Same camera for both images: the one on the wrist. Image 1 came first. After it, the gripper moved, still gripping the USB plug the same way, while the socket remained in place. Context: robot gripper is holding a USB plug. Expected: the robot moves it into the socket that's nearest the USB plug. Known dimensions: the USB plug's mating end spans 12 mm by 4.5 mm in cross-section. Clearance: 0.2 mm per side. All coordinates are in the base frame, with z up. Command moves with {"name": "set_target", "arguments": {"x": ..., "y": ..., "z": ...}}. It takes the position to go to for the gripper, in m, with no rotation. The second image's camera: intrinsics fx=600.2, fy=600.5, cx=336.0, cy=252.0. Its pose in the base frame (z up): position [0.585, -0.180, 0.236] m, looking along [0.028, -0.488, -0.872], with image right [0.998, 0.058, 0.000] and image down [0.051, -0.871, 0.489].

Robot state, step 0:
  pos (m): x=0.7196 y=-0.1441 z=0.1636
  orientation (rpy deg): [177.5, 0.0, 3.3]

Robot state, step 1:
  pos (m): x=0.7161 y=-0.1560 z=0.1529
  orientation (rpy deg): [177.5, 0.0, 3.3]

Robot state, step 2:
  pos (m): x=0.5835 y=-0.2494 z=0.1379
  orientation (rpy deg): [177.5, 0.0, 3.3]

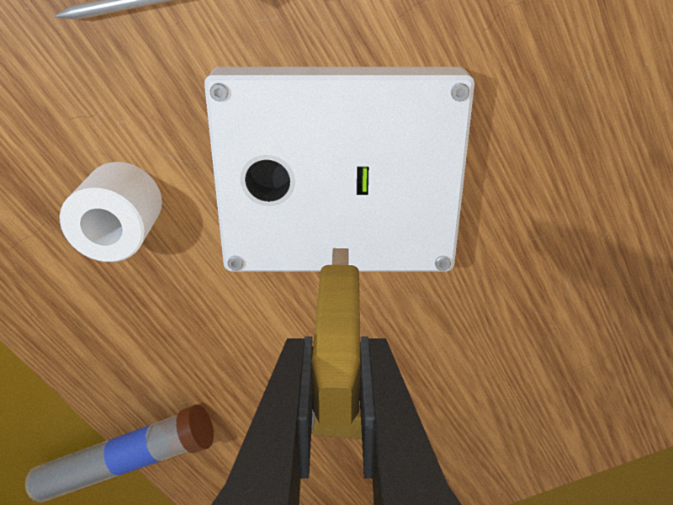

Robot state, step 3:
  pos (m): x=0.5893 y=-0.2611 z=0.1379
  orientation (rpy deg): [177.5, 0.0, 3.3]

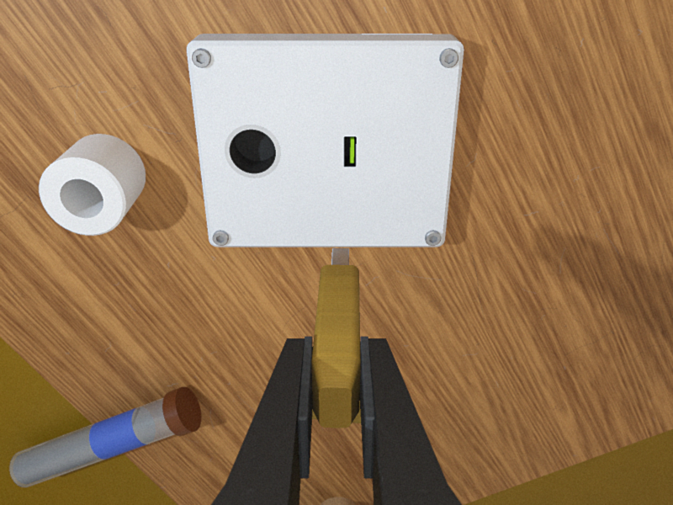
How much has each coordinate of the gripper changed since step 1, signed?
x=-0.1268 y=-0.1051 z=-0.0150

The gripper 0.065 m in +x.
{"name": "set_target", "arguments": {"x": 0.6543, "y": -0.2611, "z": 0.1379}}
